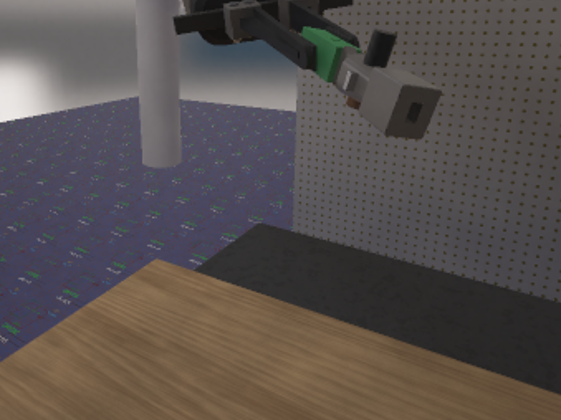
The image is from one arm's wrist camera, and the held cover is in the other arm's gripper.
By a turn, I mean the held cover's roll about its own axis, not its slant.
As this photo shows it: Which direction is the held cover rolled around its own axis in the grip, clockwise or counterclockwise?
Clockwise
